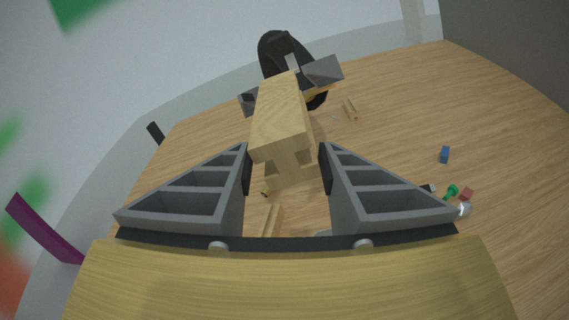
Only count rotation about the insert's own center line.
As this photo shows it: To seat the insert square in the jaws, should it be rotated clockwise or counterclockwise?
clockwise
